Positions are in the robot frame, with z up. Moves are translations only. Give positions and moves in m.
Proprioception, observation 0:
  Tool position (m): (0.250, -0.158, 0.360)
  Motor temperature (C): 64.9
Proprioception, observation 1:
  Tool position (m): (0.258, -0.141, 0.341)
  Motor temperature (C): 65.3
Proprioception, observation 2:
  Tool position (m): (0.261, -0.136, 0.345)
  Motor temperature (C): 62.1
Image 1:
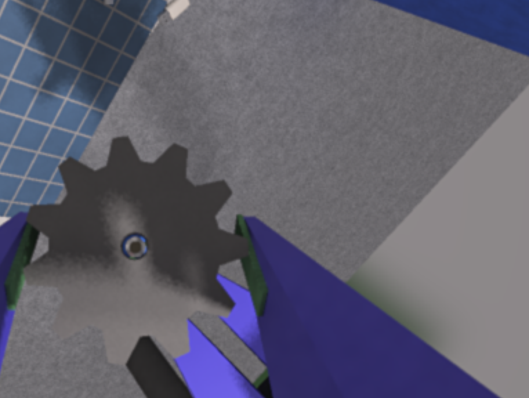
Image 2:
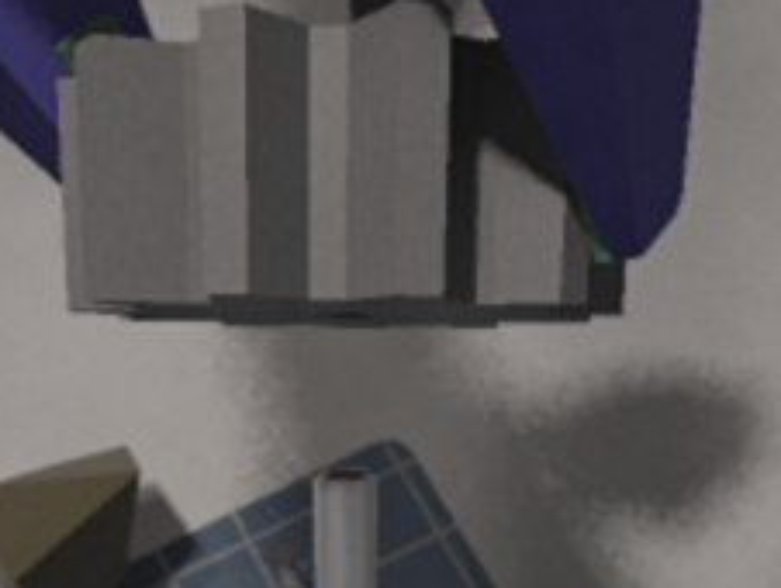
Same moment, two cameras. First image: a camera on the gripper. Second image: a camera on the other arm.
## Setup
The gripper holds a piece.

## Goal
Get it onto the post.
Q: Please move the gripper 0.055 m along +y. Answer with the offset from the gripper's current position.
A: (0.000, 0.055, 0.000)
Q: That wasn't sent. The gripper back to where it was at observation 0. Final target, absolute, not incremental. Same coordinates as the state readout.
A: (0.250, -0.158, 0.360)
